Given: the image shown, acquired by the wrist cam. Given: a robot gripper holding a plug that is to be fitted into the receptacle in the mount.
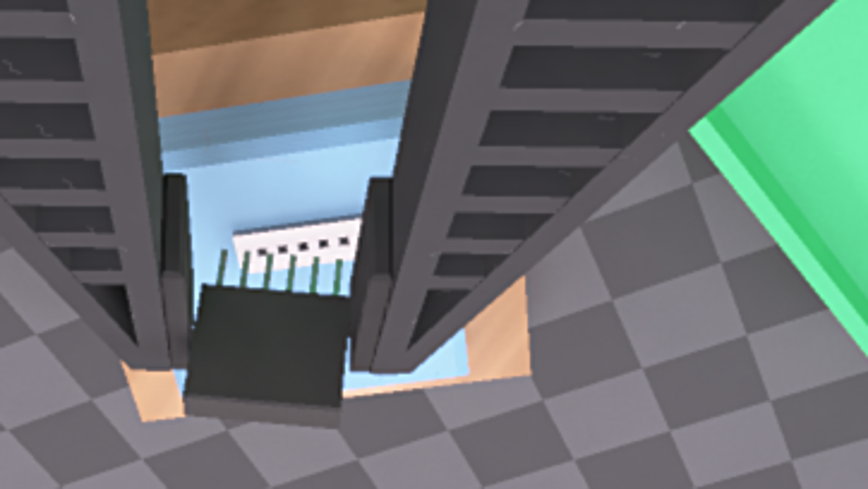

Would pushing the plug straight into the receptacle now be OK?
Not yet. Tilt the plug's tail end 6 degrees right and 4 degrees to the near side, pivoting on its tip. Roll it 11 degrees counterclockwise, as seen from its tail end. Shift the plug 3.6 mm right and 12.8 mm to the far side. Then push it straight in.
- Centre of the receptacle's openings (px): [312, 245]
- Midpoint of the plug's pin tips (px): [282, 256]
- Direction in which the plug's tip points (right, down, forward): [0.11, -0.83, 0.55]
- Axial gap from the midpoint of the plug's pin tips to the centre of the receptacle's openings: 16.3 mm
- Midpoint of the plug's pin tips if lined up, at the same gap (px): [315, 338]
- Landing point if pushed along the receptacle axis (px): [281, 162]
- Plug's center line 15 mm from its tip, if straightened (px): [282, 352]
